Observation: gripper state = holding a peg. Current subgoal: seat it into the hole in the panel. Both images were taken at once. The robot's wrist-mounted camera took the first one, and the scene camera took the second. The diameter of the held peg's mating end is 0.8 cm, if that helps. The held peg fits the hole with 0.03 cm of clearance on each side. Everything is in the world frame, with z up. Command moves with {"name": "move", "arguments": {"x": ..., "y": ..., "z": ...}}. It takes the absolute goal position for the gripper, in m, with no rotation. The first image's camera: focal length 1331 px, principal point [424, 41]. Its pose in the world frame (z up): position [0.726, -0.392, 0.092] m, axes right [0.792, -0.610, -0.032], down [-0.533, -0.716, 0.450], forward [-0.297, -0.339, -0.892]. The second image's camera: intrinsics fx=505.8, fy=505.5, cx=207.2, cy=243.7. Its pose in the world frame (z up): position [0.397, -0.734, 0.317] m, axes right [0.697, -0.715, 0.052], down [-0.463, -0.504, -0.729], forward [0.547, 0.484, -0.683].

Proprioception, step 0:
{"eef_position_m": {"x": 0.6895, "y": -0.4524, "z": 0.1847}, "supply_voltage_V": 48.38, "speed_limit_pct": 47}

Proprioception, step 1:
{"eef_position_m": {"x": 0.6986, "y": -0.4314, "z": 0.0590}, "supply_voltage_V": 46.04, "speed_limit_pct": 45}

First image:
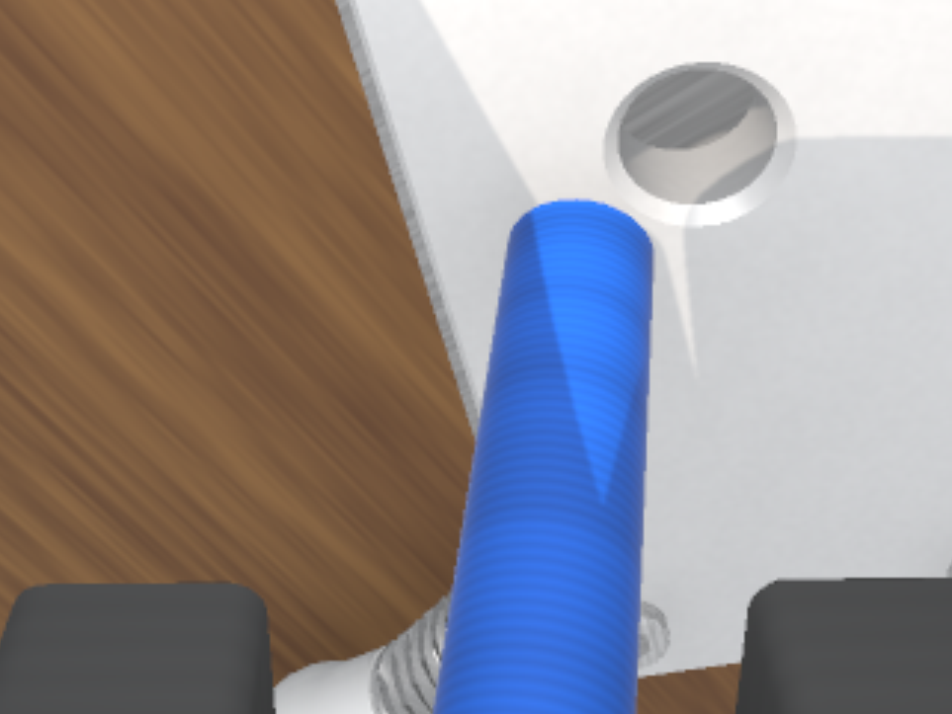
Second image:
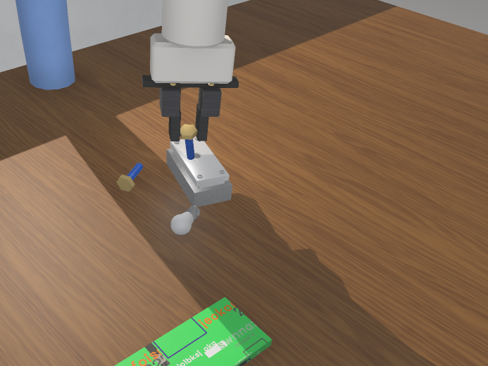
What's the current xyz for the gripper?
{"x": 0.6986, "y": -0.4314, "z": 0.0590}
